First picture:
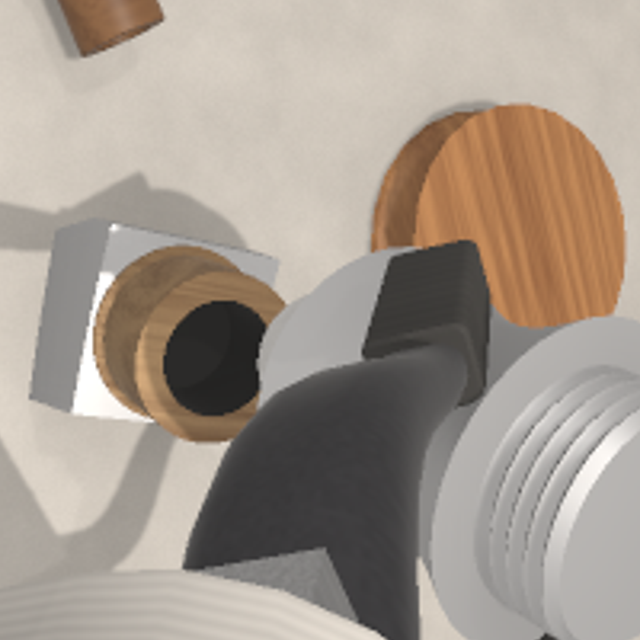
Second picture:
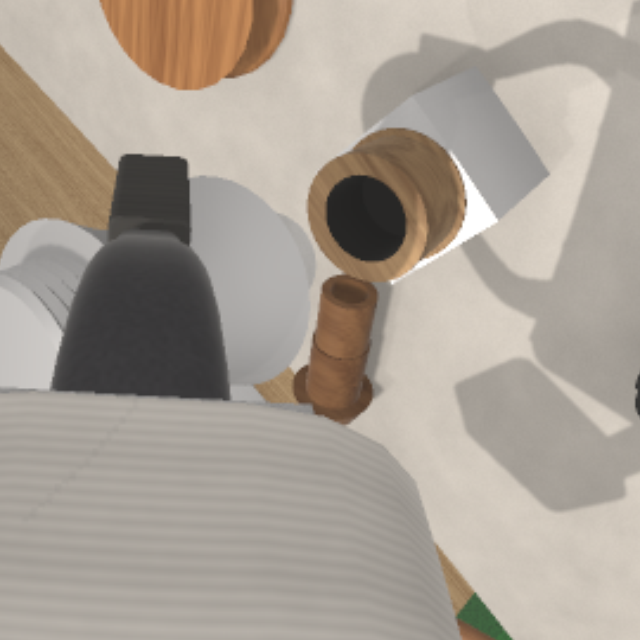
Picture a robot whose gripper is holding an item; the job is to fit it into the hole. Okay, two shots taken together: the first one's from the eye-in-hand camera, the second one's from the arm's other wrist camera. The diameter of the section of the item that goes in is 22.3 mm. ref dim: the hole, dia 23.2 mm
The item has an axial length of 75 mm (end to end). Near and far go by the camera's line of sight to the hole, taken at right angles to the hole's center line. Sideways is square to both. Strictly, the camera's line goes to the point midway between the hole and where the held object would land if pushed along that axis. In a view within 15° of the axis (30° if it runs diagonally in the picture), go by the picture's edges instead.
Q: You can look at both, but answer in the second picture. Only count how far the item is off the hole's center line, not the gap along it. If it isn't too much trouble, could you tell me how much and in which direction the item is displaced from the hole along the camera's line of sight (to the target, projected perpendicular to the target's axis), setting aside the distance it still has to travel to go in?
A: 8 mm away from the camera

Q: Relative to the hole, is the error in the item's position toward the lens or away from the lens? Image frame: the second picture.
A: Away from the lens

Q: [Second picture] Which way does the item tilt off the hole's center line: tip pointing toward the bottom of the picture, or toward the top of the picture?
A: Down

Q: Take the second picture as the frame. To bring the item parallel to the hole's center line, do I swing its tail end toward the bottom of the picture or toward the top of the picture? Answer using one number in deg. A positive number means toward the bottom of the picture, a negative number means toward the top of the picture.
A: 5
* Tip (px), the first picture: (312, 353)
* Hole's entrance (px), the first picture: (219, 359)
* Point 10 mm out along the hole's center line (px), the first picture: (239, 371)
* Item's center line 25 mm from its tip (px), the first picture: (399, 399)
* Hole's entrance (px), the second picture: (365, 219)
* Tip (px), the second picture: (277, 257)
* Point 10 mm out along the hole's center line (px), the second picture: (347, 230)
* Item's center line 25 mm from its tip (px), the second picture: (208, 287)
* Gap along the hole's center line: 28 mm
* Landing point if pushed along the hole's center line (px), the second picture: (335, 221)
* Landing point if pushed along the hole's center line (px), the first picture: (246, 321)

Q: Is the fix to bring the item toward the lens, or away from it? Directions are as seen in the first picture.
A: Toward the lens, 1 mm.
